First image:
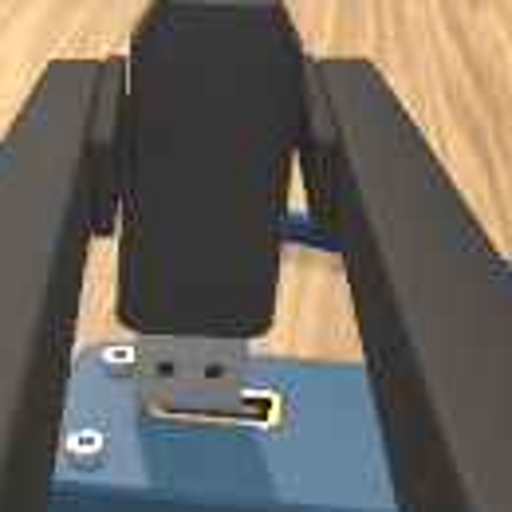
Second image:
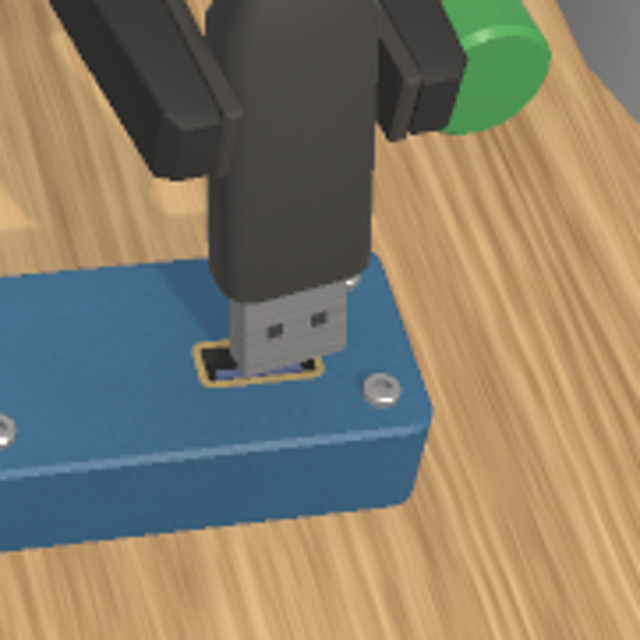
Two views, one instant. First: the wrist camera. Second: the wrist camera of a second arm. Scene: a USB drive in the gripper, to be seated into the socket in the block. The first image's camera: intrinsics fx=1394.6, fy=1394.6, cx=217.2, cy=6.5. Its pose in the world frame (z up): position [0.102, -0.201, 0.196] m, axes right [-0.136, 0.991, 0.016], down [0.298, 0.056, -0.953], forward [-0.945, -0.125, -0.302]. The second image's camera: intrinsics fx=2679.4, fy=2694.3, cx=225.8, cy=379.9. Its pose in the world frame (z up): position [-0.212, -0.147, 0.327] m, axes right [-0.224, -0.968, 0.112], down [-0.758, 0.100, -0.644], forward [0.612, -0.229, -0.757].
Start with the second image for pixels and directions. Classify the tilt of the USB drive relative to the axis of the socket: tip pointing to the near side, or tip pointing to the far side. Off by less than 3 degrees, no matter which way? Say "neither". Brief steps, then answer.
Tip at (288, 352)
30 mm back along its center line: (291, 130)
If it were straight, that would be at (326, 158)
The difference has a component of 23.4 px to the far side
At about 6.89 px/mm, that's 23.4 / 6.89 = 3.4 mm
Its top leans asin(3.4 / 30) = 7° that way, so its tip points to the near side
Final answer: Near side
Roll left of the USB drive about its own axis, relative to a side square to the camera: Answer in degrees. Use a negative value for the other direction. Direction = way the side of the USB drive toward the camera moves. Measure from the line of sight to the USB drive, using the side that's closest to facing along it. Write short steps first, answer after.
Across its tip, its midline runs from (237, 366) to (338, 338)
Square to the camera, that would run from (233, 351) to (342, 353)
So it's rolled about 24° right
Final answer: -24
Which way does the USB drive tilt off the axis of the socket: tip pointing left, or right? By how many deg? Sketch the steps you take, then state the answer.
Tip at (288, 352)
30 mm back along its center line: (291, 130)
If it were straight, that would be at (326, 158)
The difference has a component of 39.9 px left
At about 9.84 px/mm, that's 39.9 / 9.84 = 4.1 mm
Its top leans asin(4.1 / 30) = 8° that way, so its tip points right
Final answer: Right, 8 degrees
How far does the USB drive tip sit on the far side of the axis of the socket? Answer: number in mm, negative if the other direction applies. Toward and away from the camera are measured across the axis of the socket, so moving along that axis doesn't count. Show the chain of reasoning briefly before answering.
The second image: tip at (288, 352), socket at (258, 360)
The first image: tip at (186, 395), socket at (215, 404)
Let g be the gap along the axis, d the offset away from the second image's camera, and s the offset to the right in the second image
s ≈ 3.1 mm
In the second image it looks 1.4 mm out along the axis: 0.66 g + 0.75 d - 0.01 s = 1.4
In the first image it looks 0.9 mm out along the axis: 0.83 g - 0.48 d + 0.27 s = 0.9
Solving: g = 0.8 mm, d = 1.2 mm
Final answer: 1.2
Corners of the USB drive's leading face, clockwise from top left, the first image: (133, 378), (240, 384), (241, 413), (131, 407)
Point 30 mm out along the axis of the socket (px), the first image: (220, 156)
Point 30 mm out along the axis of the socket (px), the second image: (294, 166)
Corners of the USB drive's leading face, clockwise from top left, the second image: (229, 353), (329, 326), (346, 351), (245, 379)
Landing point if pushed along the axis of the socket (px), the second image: (287, 357)
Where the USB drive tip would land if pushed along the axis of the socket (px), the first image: (186, 402)
